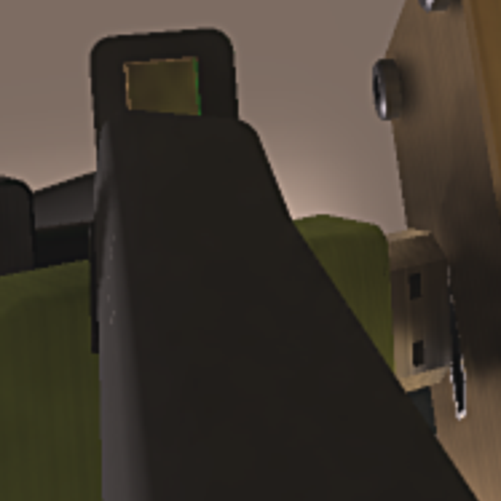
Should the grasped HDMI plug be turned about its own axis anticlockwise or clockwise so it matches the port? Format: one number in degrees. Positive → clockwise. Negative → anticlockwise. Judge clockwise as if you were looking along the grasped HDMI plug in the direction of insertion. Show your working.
Across its tip, its midline runs from (430, 231) to (437, 380)
Matched to the port, that would run from (407, 234) to (461, 380)
So it's rolled about 26° clockwise
Final answer: -26
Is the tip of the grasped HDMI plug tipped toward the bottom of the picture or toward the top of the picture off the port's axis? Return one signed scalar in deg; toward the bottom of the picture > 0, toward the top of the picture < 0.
-7
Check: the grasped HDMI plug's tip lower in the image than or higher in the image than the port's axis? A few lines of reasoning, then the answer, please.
Tip at (434, 306), port at (451, 329)
Gap along the axis ≈ 1.3 mm
Pushed straight in, it lands at (447, 305)
Its miss has a component of 24.5 px toward the top of the picture
Scale that way ≈ 11.09 px/mm
Offset = 24.5 / 11.09 = 2.2 mm
Final answer: higher
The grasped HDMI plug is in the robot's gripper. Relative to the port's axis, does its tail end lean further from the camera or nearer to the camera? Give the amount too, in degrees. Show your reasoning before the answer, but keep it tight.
If it were straight, the grasped HDMI plug would be seen about 79° from end-on
It's seen about 49° from end-on
Its tail end leans 79 - 49 = 30° nearer to the camera, so its tip points further from the camera
Final answer: 30° nearer
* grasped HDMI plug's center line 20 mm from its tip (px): (260, 349)
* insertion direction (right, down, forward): [1.00, -0.08, -0.01]
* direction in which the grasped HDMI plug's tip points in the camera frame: [0.85, -0.09, 0.52]
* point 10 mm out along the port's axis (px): (342, 338)
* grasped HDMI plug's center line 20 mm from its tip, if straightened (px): (218, 322)
